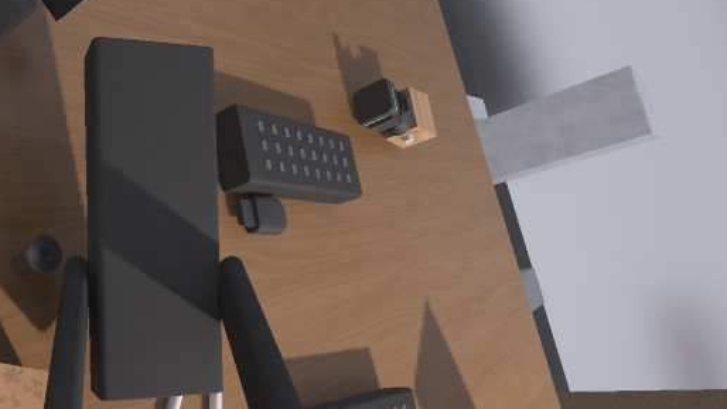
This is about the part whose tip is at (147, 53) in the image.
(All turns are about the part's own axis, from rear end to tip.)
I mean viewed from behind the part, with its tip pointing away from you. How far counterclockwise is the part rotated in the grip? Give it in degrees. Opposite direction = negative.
-13

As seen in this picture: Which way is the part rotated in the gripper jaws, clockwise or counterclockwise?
Clockwise

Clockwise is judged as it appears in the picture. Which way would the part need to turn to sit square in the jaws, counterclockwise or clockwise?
Counterclockwise

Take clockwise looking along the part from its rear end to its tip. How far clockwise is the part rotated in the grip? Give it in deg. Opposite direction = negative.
13
